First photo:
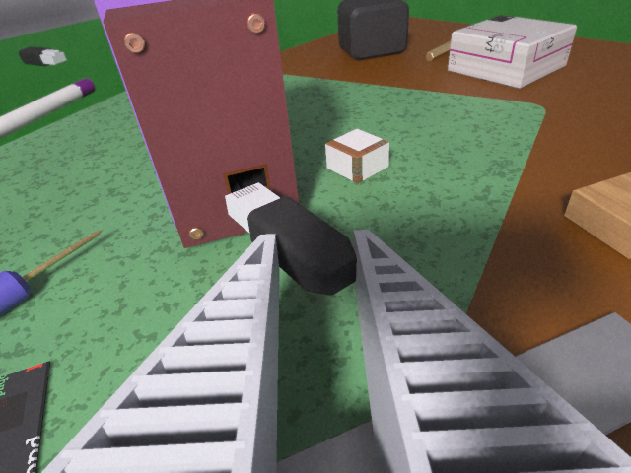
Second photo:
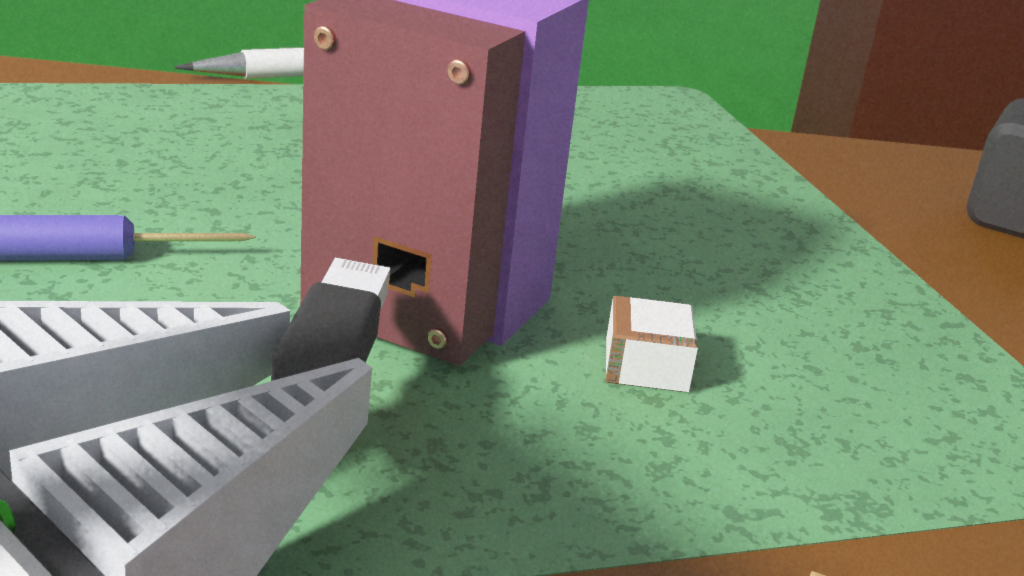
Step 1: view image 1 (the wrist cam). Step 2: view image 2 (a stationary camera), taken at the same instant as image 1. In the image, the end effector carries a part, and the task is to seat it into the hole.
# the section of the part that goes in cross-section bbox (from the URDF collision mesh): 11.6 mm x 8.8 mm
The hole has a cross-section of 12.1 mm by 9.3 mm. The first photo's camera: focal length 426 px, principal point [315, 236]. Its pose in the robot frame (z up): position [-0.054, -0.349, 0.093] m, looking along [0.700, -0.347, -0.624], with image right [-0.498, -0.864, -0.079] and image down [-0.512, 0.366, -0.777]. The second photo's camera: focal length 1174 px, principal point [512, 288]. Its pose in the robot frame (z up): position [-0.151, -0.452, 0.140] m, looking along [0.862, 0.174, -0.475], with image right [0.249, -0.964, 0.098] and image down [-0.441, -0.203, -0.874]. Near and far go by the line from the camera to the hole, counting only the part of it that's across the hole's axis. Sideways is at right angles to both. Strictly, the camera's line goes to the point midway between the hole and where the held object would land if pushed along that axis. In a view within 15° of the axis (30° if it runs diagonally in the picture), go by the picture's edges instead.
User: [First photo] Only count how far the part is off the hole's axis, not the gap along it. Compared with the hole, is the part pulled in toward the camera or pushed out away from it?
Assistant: Pulled in
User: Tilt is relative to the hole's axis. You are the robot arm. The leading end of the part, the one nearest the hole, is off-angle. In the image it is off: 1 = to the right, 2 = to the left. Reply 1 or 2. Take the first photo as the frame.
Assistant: 2
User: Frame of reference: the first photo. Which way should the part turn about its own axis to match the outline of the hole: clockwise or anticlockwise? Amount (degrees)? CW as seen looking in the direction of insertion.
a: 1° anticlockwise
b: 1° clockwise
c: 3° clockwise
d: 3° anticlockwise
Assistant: d
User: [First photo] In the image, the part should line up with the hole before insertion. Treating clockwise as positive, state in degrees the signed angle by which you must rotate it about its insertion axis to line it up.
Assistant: -3°
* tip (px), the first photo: [243, 198]
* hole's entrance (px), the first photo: [247, 181]
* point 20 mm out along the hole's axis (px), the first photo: [261, 213]
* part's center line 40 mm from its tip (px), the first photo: [326, 263]
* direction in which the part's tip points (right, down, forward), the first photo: [-0.61, -0.45, 0.65]
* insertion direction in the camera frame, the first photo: [-0.32, -0.57, 0.76]
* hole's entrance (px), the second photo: [401, 264]
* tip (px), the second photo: [361, 276]
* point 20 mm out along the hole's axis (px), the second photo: [350, 301]
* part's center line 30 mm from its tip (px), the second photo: [325, 349]
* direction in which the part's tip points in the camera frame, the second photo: [0.11, -0.46, 0.88]
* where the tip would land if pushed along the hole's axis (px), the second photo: [388, 257]
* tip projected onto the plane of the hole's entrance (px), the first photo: [237, 181]
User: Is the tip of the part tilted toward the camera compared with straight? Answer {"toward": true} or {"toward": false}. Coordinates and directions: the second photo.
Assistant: {"toward": false}
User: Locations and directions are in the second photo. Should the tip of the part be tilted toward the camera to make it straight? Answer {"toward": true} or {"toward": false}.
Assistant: {"toward": true}
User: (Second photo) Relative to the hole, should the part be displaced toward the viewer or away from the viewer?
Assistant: Toward the viewer
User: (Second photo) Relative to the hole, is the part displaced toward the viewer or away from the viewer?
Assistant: Away from the viewer
